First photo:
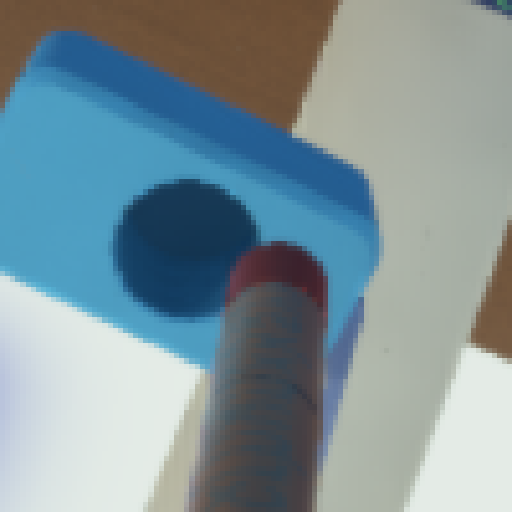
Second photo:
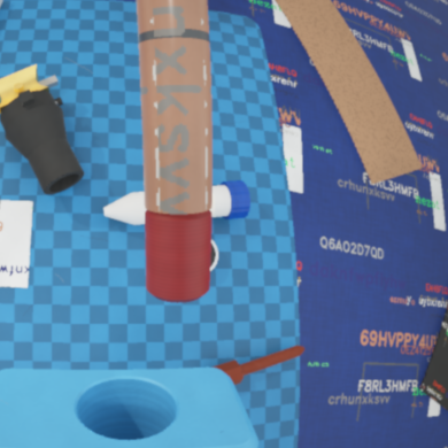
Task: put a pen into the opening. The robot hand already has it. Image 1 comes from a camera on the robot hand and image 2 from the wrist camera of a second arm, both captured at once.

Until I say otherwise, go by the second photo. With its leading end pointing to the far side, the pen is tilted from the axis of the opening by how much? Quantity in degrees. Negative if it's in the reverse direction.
2
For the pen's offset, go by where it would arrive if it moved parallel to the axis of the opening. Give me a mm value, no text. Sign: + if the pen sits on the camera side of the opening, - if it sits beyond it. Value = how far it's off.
-8
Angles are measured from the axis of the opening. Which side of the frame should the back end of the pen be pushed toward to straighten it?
Right
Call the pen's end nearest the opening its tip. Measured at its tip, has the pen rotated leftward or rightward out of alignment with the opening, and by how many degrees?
Rightward, 2°
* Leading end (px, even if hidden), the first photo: (279, 285)
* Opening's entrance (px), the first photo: (187, 251)
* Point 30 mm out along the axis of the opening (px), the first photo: (177, 337)
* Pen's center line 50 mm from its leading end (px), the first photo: (255, 473)
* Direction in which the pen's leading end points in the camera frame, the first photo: [0.08, -0.37, 0.93]
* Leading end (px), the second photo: (177, 291)
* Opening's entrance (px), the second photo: (126, 404)
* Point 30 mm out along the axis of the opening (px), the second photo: (129, 239)
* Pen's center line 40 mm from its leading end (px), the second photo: (174, 48)
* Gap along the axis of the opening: 19 mm
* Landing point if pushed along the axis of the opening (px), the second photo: (171, 382)
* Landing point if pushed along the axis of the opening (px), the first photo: (277, 235)
